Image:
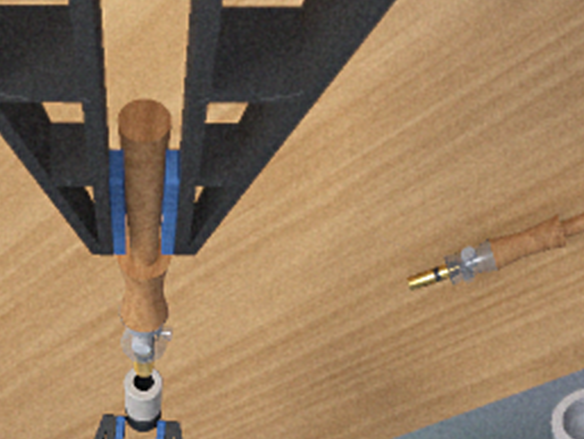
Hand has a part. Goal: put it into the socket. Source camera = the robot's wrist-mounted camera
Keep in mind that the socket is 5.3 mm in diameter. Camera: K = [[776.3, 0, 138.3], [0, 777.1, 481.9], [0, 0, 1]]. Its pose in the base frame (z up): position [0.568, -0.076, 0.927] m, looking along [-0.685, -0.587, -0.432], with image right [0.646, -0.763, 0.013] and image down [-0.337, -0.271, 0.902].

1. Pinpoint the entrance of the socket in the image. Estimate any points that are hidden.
(143, 381)
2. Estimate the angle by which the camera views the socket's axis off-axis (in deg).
26.1°
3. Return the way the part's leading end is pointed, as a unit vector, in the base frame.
[-0.75, -0.65, -0.12]
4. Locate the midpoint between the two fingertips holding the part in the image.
(143, 241)
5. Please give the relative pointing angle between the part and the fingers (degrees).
7.9°
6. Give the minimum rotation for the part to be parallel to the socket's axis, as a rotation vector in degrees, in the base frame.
[0, 0, 0]
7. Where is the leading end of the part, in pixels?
(143, 368)
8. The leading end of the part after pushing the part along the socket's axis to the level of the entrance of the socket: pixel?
(143, 381)
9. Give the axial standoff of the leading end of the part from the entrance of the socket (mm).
7.6 mm
